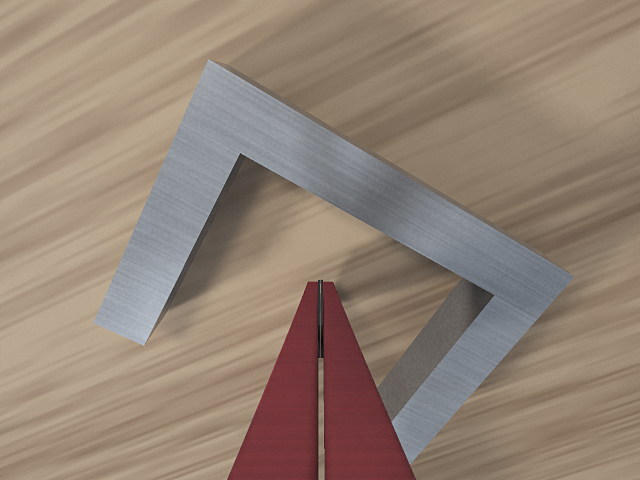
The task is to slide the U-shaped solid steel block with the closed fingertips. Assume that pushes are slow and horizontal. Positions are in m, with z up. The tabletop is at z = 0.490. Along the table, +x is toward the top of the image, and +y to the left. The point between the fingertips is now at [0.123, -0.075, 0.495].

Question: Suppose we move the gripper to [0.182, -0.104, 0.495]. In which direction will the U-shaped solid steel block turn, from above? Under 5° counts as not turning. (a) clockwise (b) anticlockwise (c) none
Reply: c

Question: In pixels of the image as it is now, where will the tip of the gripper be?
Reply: [409, 134]

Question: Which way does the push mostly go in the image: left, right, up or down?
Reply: up
